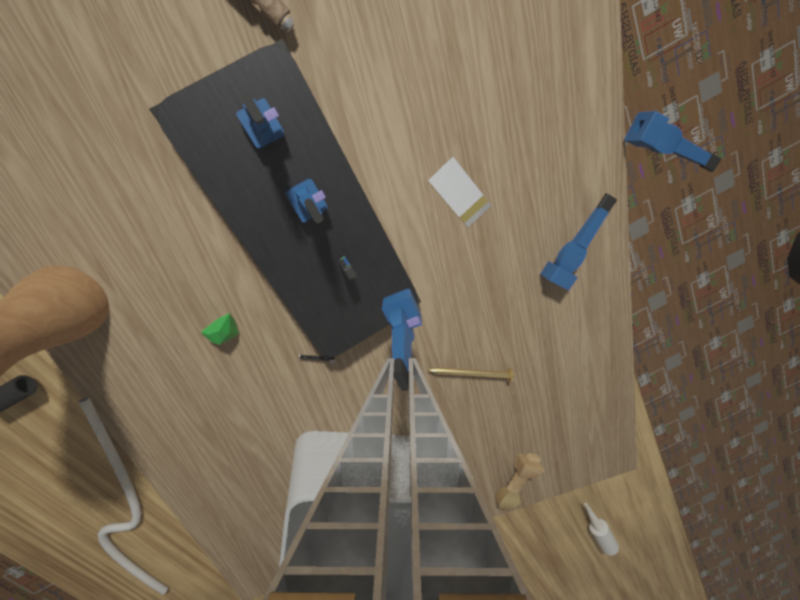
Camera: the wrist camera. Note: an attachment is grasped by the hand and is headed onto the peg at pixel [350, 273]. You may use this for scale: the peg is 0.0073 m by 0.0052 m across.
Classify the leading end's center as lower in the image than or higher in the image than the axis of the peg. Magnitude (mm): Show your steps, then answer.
Leading end at (402, 306), peg at (350, 273)
Gap along the axis ≈ 13.2 mm
Pushed straight on, it lands at (396, 299)
Its miss has a component of 30.1 px down in the image
Scale that way ≈ 1.63 px/mm
Offset = 30.1 / 1.63 = 18.5 mm
=> 18.5 mm lower
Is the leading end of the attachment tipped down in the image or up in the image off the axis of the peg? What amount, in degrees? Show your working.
Leading end at (402, 306)
50 mm back along its center line: (401, 355)
If it were straight, that would be at (432, 342)
The difference has a component of 11.2 px down in the image
At about 1.99 px/mm, that's 11.2 / 1.99 = 5.6 mm
Its back end leans asin(5.6 / 50) = 6° that way, so its leading end points up in the image
=> 6 degrees up
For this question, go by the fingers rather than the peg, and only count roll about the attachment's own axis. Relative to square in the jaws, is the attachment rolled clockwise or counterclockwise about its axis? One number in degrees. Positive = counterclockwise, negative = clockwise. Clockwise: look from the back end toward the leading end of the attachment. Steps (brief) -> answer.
Across its leading end, its midline runs from (389, 312) to (415, 301)
Square in the fingers, that would run from (387, 306) to (416, 306)
So it's rolled about 23° counterclockwise
=> 23
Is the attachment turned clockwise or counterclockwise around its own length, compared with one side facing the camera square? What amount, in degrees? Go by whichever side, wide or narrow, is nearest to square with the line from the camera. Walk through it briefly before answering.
Across its leading end, its midline runs from (389, 312) to (415, 301)
Square to the camera, that would run from (387, 306) to (416, 307)
So it's rolled about 24° counterclockwise
=> 24 degrees counterclockwise
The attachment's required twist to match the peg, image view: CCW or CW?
CCW
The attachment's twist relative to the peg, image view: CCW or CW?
CW
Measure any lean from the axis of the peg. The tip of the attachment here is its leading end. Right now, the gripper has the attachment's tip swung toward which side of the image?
Right
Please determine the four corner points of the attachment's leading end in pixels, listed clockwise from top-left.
(382, 298), (409, 287), (421, 315), (395, 325)
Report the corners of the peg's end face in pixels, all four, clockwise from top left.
(343, 270), (351, 266), (357, 276), (349, 280)
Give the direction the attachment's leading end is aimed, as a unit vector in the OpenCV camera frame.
[0.01, -0.43, 0.90]
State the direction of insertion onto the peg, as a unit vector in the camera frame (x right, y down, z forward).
[-0.27, -0.31, 0.91]
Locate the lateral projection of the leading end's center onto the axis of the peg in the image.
(354, 279)
